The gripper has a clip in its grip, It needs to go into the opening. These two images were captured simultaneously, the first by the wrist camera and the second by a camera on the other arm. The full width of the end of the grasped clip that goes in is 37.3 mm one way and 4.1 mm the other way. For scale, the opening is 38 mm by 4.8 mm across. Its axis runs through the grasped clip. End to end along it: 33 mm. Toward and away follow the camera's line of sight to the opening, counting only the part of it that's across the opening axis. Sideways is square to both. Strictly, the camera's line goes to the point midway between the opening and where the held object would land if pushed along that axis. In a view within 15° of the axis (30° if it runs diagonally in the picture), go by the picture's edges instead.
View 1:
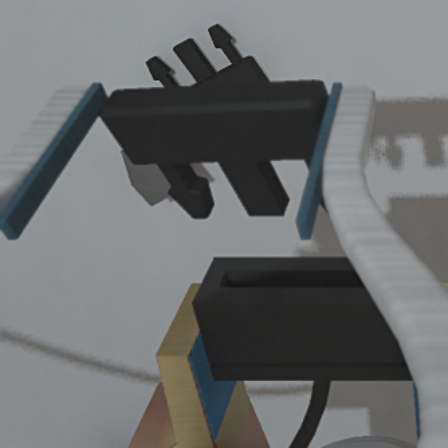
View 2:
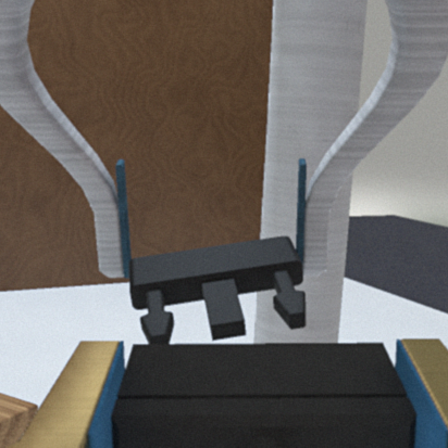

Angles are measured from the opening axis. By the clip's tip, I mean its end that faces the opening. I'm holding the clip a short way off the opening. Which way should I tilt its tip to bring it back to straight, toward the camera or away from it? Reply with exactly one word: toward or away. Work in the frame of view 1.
toward
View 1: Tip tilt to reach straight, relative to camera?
7.4° toward the camera.
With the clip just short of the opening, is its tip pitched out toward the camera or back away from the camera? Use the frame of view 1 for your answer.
Back away from the camera
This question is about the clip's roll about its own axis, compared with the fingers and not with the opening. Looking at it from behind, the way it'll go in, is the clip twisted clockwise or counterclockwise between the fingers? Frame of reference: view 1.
clockwise
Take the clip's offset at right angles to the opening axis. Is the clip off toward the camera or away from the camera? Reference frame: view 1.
away from the camera
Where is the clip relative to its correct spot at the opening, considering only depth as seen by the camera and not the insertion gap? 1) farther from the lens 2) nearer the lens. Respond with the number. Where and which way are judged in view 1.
1
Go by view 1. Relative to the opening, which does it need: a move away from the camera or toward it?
toward
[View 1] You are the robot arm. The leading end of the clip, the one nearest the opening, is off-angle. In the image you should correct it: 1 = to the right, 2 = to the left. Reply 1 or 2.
2
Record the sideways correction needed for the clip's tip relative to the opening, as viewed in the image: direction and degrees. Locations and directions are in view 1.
Left, 11.6°
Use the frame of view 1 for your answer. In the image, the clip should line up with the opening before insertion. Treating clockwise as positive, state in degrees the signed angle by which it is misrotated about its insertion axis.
+5.7°
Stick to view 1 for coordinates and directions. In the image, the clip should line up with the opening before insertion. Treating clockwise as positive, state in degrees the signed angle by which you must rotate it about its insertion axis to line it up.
-5.7°
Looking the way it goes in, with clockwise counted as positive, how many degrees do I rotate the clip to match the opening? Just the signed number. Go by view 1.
-5.7
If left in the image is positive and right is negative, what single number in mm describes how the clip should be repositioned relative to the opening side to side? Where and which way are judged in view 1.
-5.1 mm
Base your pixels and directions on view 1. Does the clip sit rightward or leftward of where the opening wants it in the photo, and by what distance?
Leftward, 5.1 mm
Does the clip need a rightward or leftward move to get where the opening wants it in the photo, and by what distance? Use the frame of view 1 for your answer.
Rightward, 5.1 mm
